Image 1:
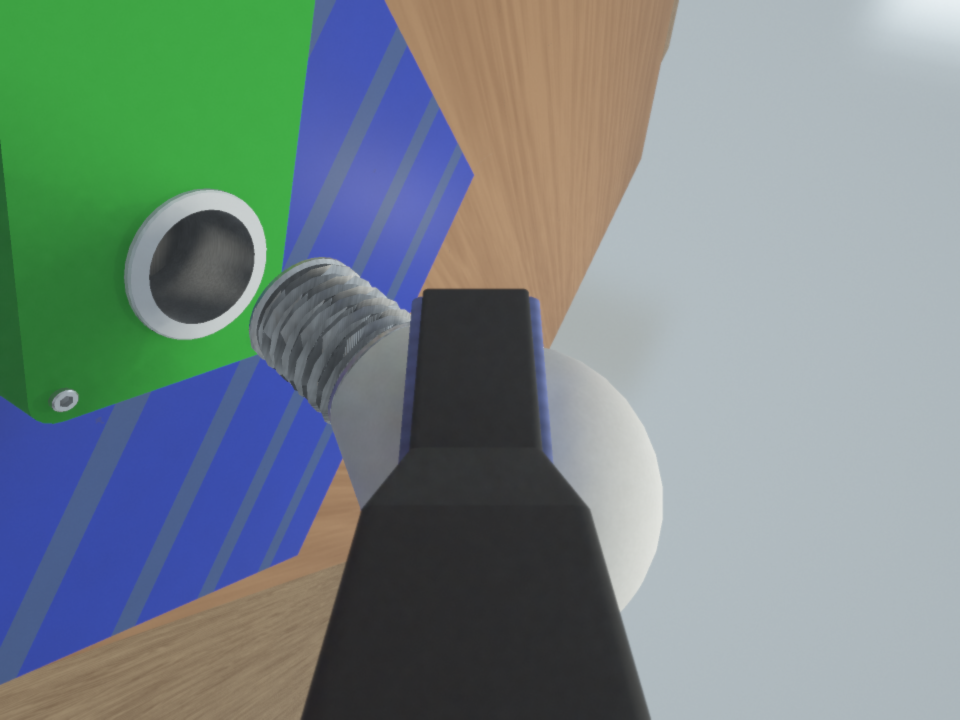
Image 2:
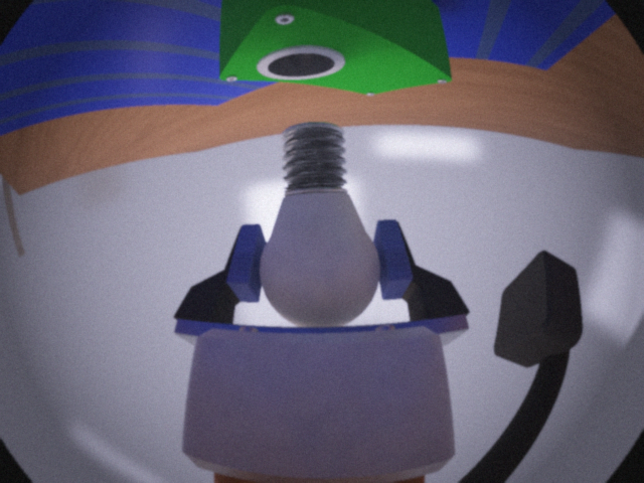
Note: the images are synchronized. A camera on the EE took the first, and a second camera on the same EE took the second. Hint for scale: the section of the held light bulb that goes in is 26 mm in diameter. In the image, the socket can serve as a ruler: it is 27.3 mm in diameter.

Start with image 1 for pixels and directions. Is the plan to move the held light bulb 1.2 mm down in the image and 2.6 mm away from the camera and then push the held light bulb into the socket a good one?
Not yet. Tilt the held light bulb's rear end 13 degrees up in the image and 5 degrees away from the camera, pivoting on its leading end. Then make that move, and push it straight in.
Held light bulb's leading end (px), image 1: [303, 309]
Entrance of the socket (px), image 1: [207, 268]
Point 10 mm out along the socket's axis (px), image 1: [239, 284]
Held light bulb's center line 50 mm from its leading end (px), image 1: [482, 465]
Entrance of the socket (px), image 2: [301, 66]
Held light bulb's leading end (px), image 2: [312, 132]
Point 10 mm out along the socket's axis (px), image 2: [302, 87]
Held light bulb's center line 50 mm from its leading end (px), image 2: [319, 256]
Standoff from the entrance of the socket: 29.4 mm
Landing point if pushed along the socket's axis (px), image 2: [308, 65]
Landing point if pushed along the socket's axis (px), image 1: [201, 260]
